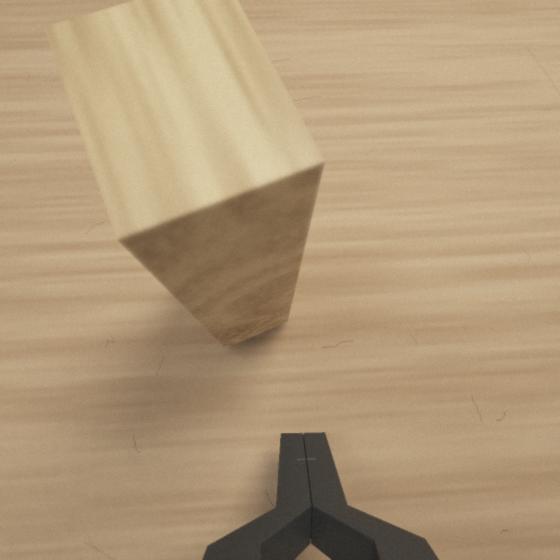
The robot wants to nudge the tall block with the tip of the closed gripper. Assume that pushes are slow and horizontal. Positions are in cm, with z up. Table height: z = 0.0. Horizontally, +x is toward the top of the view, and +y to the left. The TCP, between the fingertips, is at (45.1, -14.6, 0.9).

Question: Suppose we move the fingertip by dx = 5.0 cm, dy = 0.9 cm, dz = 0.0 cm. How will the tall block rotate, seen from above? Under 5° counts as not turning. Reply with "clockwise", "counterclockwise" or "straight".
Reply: counterclockwise

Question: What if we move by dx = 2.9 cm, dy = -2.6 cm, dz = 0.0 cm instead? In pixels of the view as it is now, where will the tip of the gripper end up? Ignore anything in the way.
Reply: (376, 358)
